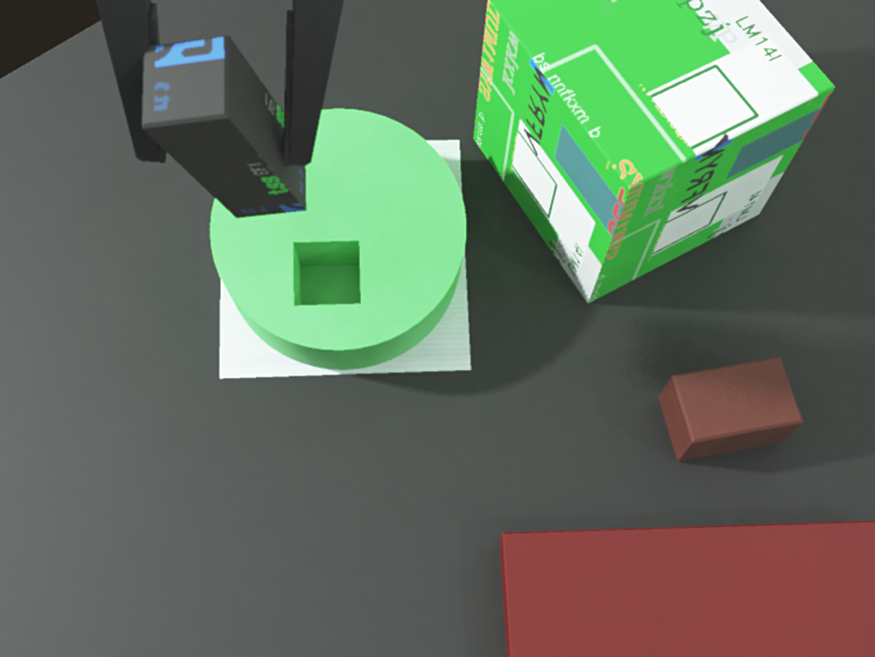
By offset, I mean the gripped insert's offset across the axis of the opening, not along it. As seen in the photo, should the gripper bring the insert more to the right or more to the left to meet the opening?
It should bring it more to the right.
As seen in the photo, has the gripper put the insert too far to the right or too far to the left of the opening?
It has put it too far to the left.
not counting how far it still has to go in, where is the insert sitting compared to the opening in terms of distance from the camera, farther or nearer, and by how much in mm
farther, 12 mm
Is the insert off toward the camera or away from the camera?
away from the camera
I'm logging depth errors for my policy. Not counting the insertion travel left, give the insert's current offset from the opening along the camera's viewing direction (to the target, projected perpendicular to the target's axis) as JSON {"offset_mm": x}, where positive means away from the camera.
{"offset_mm": 12}
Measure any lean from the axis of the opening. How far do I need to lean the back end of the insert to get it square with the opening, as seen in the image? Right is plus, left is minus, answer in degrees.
12°
